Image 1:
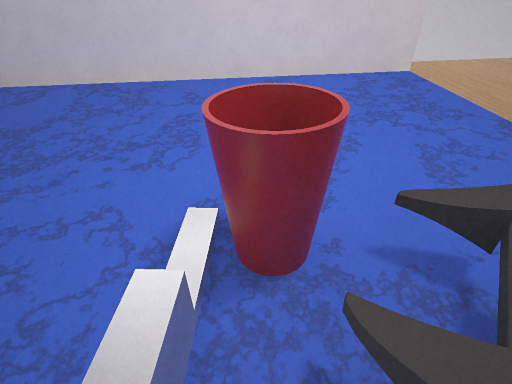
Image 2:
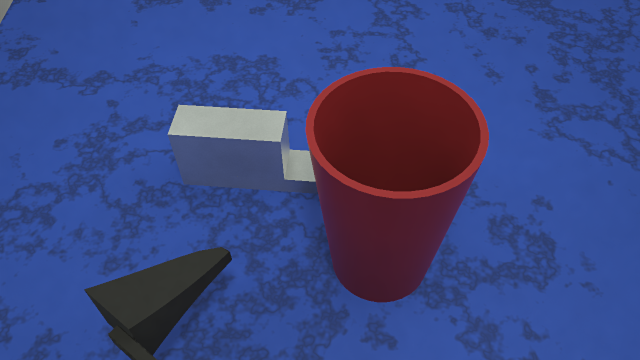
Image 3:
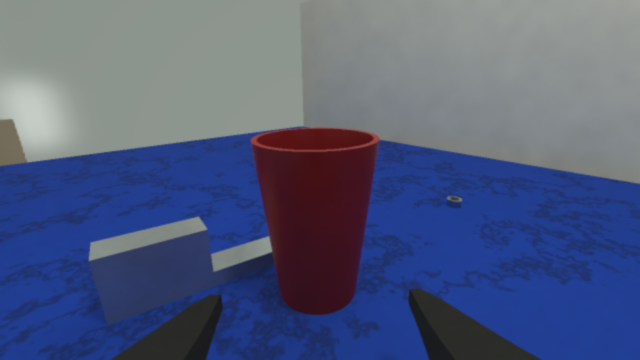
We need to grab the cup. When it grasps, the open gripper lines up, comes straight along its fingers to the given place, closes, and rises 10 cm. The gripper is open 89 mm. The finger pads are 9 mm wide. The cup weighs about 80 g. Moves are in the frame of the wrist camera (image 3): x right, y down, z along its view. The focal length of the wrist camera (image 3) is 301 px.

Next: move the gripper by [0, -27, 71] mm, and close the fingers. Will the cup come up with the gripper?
Yes.

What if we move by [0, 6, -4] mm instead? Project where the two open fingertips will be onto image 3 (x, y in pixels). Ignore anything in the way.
[219, 315] and [411, 310]

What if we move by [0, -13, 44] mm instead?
[245, 251] and [387, 247]

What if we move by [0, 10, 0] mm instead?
[222, 322] and [408, 316]
